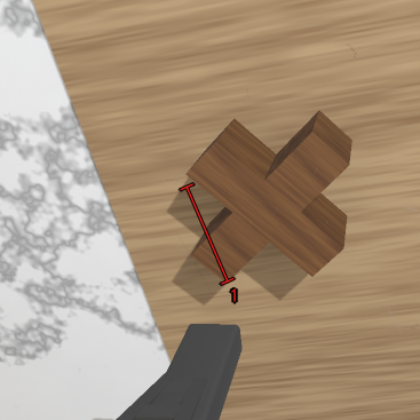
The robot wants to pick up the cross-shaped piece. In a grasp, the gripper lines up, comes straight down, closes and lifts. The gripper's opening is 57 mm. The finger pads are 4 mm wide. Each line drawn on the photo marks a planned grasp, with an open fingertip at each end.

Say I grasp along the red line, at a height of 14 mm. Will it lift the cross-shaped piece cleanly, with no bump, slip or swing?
No.
